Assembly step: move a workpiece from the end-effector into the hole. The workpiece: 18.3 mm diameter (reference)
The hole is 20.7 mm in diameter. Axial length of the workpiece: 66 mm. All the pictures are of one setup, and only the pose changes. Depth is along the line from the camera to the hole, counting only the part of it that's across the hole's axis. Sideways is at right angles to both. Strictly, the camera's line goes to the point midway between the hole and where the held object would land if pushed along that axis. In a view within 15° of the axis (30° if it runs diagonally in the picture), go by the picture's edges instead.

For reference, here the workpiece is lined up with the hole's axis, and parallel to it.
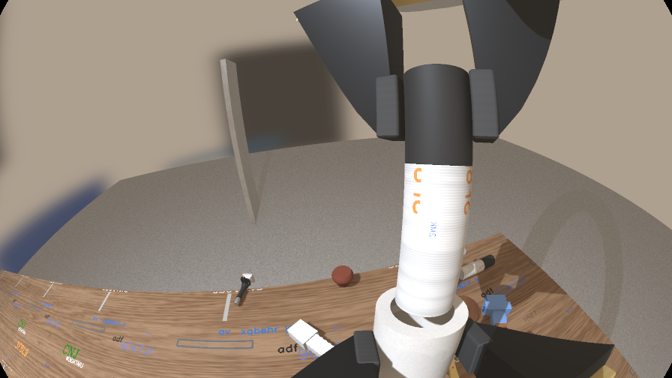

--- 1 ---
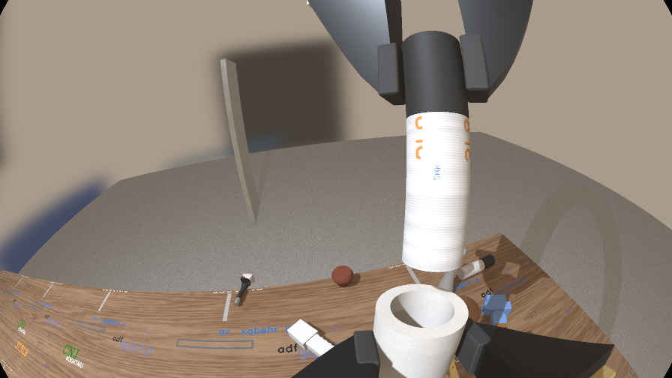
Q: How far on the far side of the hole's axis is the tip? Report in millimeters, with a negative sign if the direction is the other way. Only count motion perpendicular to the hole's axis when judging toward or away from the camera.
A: 2

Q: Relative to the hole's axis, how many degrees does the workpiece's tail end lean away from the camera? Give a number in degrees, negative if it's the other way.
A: 3

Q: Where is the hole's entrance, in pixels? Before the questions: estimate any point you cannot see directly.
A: x=422, y=307

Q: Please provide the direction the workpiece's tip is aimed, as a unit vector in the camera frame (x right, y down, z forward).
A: [-0.01, 1.00, 0.07]

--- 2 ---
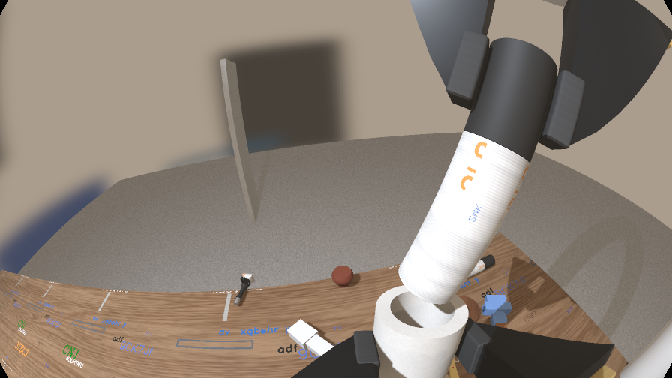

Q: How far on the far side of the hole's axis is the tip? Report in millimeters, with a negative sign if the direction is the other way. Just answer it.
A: -2

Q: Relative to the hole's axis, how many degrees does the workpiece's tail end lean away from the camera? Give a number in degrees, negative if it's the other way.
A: -5

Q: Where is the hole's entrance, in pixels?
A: x=422, y=307

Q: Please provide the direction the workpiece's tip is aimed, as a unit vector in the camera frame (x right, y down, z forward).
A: [-0.30, 0.89, 0.35]

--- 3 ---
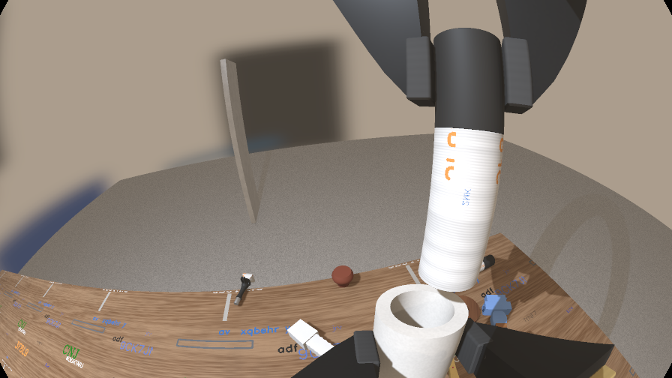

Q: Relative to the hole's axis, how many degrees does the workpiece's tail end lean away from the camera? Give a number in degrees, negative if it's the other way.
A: -5

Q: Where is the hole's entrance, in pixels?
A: x=422, y=307

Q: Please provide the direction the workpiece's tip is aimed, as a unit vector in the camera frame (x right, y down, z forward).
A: [-0.02, 0.97, 0.23]

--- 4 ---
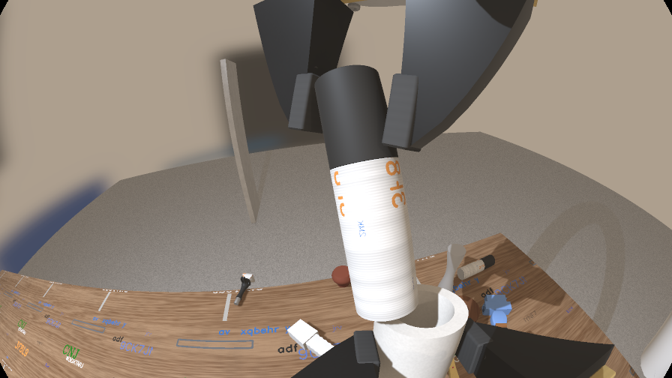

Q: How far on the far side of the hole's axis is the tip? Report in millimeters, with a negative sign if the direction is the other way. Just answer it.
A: -5

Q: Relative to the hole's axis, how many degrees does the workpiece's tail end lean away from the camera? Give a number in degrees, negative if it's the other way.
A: 3

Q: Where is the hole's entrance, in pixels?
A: x=422, y=307

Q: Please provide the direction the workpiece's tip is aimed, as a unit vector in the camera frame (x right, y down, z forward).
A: [0.18, 0.98, 0.01]

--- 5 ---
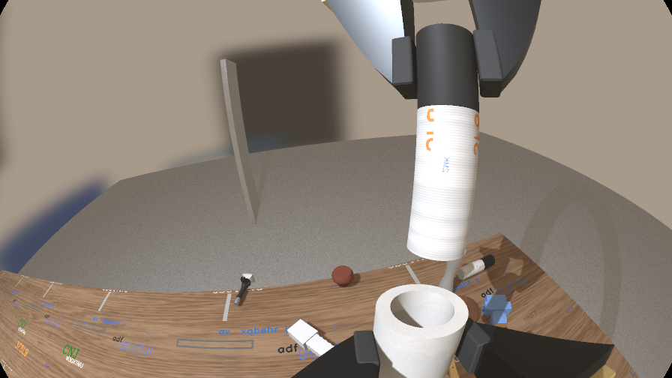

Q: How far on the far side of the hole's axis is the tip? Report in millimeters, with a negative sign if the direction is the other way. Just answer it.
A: 6

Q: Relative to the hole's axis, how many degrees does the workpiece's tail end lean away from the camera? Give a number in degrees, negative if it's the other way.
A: 0

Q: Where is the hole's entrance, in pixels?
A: x=422, y=307

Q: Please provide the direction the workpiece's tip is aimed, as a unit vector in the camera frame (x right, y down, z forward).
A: [-0.04, 0.99, 0.15]

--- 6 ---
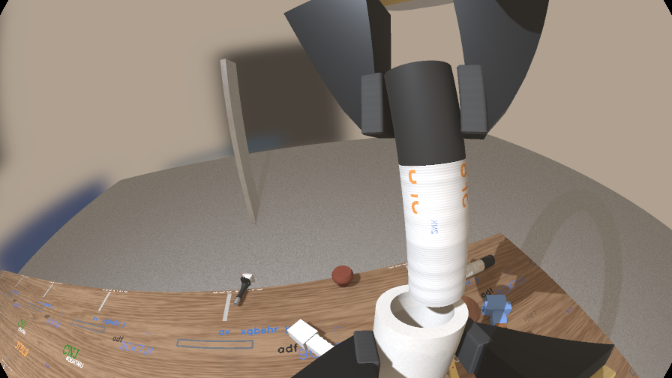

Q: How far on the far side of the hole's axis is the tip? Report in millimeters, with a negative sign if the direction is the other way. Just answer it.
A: 5

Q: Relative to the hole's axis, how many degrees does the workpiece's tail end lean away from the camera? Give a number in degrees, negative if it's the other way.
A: -7

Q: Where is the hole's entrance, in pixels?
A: x=422, y=307

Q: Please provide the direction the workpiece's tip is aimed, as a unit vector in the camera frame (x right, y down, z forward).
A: [0.16, 0.97, 0.18]

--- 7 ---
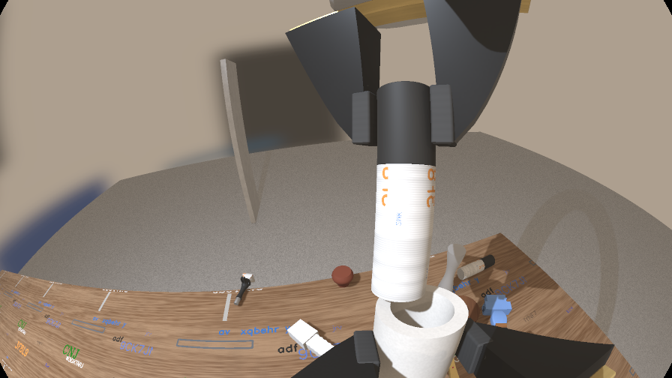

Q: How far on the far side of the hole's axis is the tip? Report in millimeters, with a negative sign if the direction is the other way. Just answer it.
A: 6

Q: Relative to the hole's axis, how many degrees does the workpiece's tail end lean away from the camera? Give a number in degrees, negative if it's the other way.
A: 5

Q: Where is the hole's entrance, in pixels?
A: x=422, y=307

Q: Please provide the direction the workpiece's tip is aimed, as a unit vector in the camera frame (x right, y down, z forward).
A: [-0.02, 1.00, 0.04]
